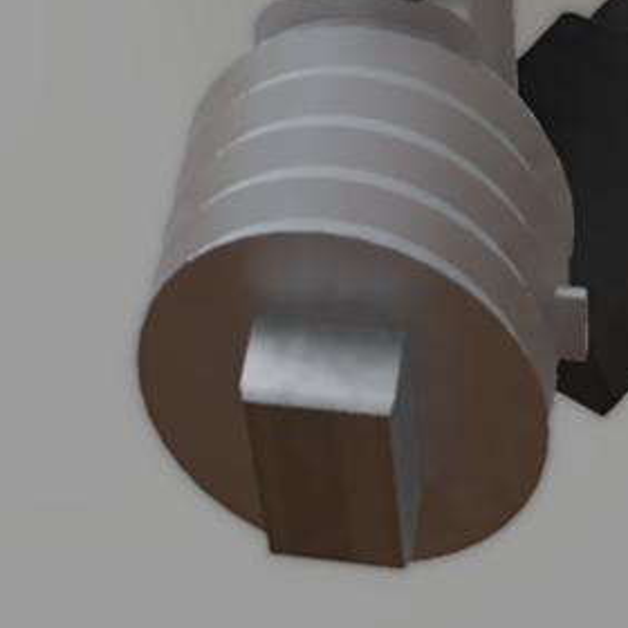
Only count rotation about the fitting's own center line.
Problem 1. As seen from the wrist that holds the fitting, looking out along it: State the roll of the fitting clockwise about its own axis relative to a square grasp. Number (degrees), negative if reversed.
-15.7
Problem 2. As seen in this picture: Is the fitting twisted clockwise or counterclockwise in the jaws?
Clockwise
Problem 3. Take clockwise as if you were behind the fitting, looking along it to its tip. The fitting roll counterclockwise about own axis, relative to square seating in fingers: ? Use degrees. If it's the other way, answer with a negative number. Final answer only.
+15.7
